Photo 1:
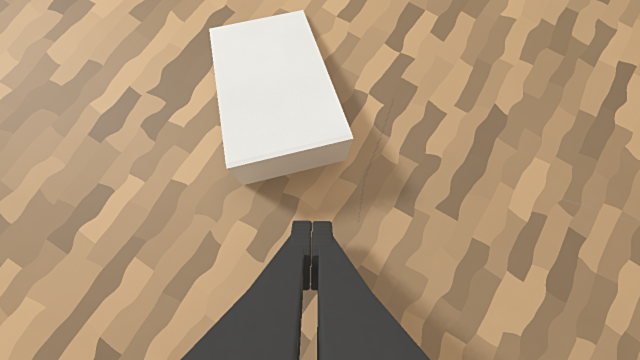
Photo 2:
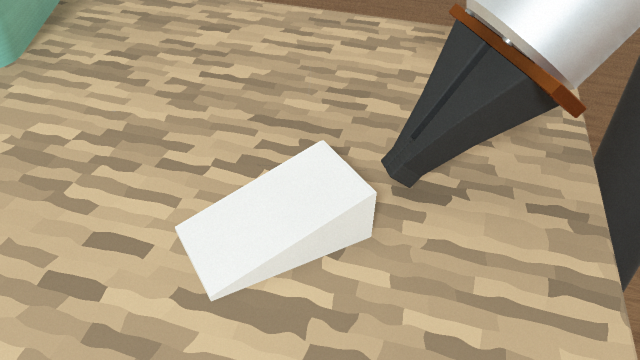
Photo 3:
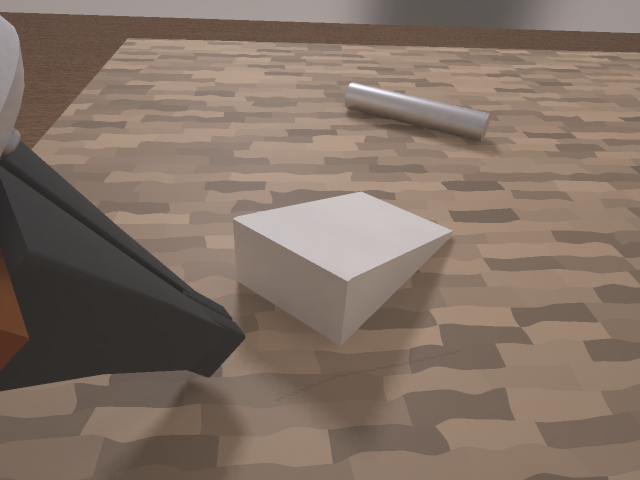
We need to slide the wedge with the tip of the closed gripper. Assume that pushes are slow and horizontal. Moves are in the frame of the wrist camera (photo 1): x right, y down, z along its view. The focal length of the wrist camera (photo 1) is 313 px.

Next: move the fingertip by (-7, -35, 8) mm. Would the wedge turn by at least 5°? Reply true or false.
false
